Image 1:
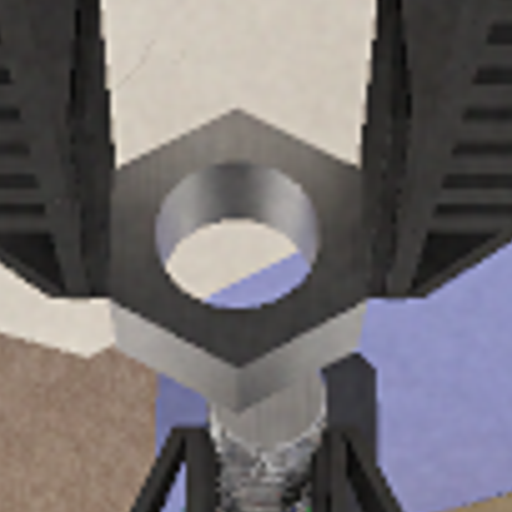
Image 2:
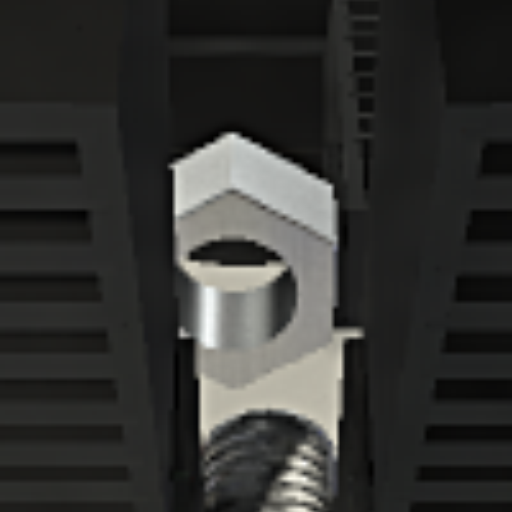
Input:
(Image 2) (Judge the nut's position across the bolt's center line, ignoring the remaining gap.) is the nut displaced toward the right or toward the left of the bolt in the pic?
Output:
toward the left
